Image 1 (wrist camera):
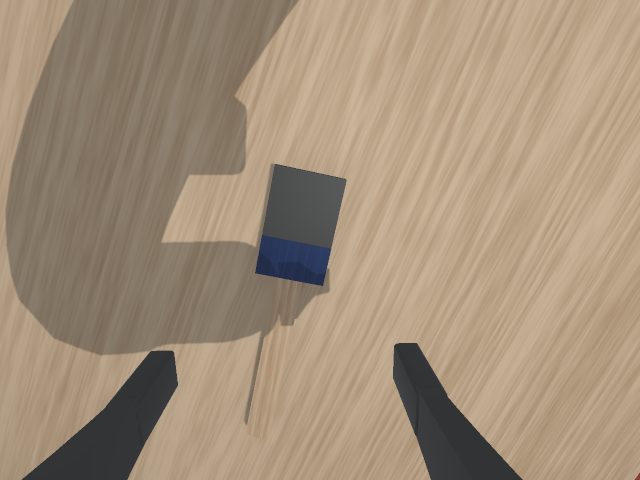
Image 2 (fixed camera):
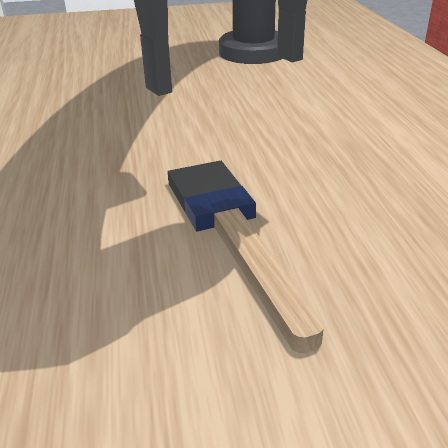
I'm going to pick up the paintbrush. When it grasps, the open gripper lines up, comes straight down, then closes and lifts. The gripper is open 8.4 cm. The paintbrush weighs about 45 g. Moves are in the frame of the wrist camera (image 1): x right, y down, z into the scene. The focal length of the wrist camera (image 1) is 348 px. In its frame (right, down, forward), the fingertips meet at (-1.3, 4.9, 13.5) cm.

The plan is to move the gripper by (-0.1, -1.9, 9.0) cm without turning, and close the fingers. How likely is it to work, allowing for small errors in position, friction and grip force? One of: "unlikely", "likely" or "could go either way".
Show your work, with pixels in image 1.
Open fingertips: (233, 287) and (363, 284)
Their height above the table: 1.8 cm
Way in: clear.
Between the pads: nothing. They close 0.5 cm short of it.
Answer: unlikely

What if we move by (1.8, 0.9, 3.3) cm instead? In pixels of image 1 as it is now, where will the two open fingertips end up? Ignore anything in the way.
(242, 362) and (416, 356)

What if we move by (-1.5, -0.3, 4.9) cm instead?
(187, 327) and (346, 323)

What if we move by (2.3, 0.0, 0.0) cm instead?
(235, 368) and (450, 361)

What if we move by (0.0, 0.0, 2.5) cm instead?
(198, 348) and (381, 342)

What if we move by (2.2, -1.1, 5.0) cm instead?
(256, 313) and (414, 308)

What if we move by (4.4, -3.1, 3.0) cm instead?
(296, 278) and (471, 274)

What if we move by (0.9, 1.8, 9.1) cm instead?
(248, 344) and (377, 340)
